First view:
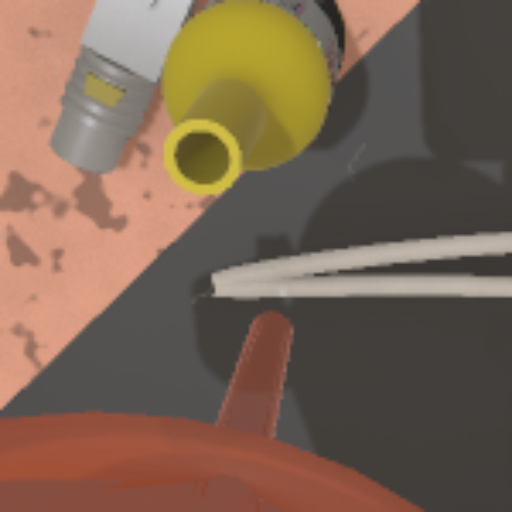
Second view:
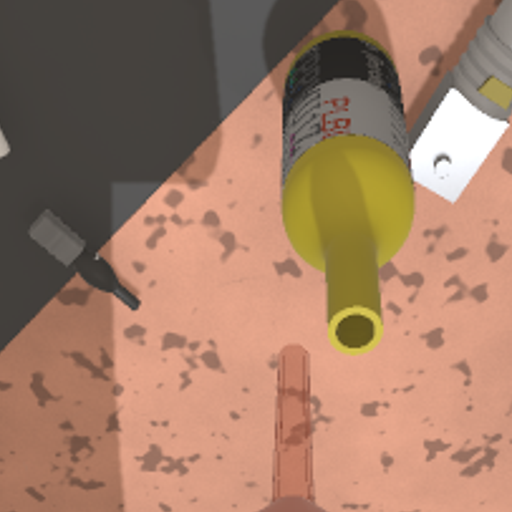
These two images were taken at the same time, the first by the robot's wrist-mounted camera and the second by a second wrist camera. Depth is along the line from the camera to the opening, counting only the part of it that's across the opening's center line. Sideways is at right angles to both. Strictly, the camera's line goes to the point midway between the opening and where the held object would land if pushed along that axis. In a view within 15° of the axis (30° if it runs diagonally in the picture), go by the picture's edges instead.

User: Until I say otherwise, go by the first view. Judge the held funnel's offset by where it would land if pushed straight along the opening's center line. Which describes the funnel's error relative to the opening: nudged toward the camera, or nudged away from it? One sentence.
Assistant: It's nudged away from the camera.

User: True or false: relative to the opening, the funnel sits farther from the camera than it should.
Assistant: True

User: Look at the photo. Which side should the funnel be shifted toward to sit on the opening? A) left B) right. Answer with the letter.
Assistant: A
